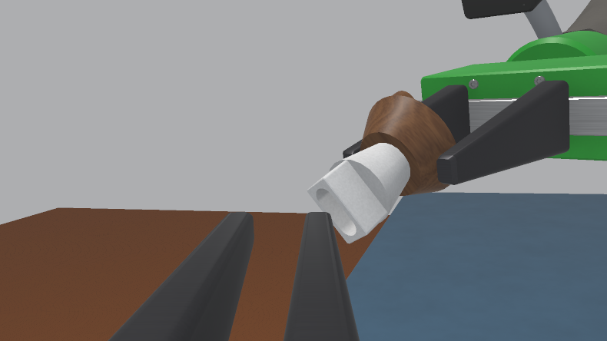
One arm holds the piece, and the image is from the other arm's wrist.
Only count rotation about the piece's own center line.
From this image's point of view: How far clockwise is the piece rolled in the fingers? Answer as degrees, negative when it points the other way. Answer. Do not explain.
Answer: -30.0
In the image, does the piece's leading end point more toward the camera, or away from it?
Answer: toward
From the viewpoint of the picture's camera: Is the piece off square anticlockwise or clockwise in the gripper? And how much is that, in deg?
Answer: anticlockwise, 30.0°
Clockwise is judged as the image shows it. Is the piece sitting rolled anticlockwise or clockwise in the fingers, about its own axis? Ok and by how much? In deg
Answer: anticlockwise, 30.0°
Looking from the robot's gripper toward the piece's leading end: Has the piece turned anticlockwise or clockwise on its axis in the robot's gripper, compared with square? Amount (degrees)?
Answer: clockwise, 30.0°
